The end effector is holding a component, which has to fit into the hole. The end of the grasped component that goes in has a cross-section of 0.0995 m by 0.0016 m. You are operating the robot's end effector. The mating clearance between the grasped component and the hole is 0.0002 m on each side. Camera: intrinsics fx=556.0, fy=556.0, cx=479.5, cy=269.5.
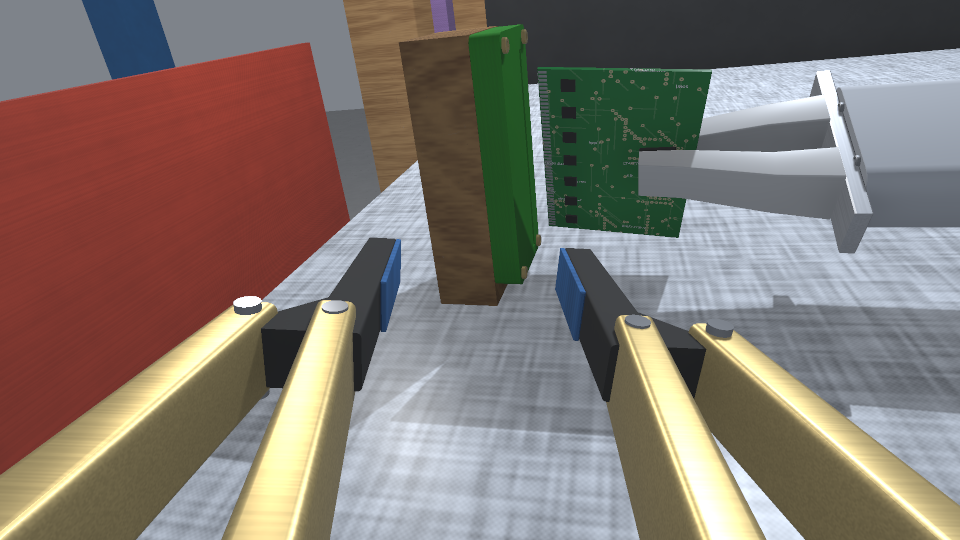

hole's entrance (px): x=527, y=154
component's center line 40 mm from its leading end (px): x=626, y=162
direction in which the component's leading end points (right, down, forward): [-0.96, -0.11, 0.27]
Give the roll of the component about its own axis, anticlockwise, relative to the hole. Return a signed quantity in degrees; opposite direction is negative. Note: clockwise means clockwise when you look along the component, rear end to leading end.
+25.4
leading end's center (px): x=544, y=157
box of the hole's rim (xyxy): [519, 55, 534, 241]
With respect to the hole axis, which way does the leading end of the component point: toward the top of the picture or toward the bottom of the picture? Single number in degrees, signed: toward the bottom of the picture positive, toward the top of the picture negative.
-5.3
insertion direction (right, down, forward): [-0.96, -0.02, 0.29]
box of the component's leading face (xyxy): [537, 72, 548, 222]
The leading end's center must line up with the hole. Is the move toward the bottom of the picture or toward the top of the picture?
up
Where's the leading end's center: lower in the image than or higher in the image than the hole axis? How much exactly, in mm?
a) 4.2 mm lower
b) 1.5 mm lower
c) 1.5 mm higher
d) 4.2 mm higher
b
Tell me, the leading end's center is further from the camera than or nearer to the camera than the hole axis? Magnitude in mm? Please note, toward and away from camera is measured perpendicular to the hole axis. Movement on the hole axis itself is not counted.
Hard to tell from this view: probably between 10.0 mm nearer and 1.0 mm further. I'd look again from closer, or from another side.
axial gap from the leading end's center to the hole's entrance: 9.6 mm
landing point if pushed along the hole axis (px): x=524, y=158
